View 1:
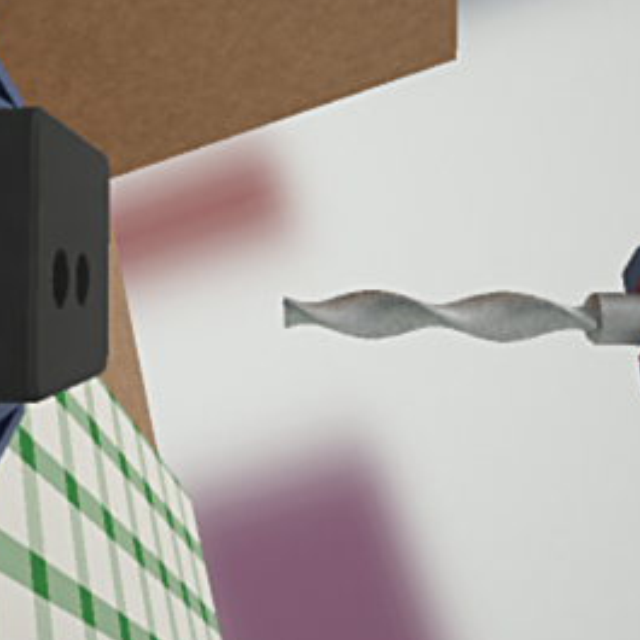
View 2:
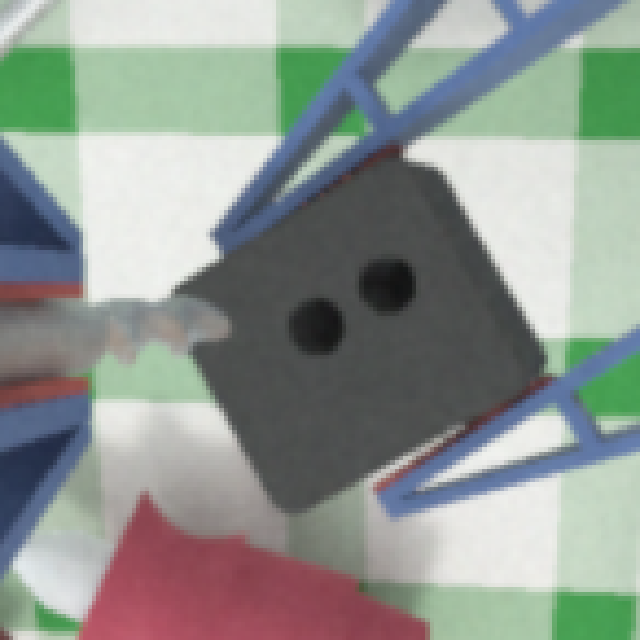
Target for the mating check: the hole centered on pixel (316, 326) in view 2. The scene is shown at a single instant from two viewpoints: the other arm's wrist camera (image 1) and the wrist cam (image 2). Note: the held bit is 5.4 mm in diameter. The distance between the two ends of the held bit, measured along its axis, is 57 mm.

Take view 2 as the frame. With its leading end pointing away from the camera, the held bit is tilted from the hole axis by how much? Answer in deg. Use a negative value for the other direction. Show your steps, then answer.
If it were straight, the held bit would be seen about 20° from end-on
It's seen about 17° from end-on
Its tail end leans 20 - 17 = 3° towards the camera, so its leading end points away from the camera
Final answer: +3
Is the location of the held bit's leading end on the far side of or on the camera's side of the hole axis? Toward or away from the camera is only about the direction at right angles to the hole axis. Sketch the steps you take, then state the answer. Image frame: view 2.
View 2: leading end at (204, 325), hole at (316, 326)
View 1: leading end at (284, 312), hole at (82, 280)
Let g be the gap along the axis, d the offset away from view 2's camera, and s the offset downward in view 2
s ≈ -2.2 mm
In view 2 it looks 10.0 mm out along the axis: 0.26 g + 0.96 d + 0.03 s = 10.0
In view 1 it looks 22.3 mm out along the axis: 0.97 g + 0.23 d + 0.08 s = 22.3
Solving: g = 22.1 mm, d = 4.5 mm
Final answer: far side
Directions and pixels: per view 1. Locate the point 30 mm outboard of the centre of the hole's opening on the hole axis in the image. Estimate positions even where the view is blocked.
(358, 281)
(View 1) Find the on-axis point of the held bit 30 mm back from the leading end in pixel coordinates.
(575, 318)
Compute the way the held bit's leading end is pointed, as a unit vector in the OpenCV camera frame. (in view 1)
[-0.98, 0.00, 0.20]
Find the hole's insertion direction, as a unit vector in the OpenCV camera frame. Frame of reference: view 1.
[-0.99, 0.00, 0.15]
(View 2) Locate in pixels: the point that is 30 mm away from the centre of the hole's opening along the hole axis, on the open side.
(226, 346)
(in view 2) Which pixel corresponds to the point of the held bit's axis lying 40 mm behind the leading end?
(24, 340)
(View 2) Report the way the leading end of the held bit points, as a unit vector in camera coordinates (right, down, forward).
[0.23, -0.03, 0.97]
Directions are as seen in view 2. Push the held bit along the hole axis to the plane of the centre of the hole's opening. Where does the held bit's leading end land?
(273, 313)
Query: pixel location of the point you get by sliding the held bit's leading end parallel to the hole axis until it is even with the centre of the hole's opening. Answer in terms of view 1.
(89, 311)
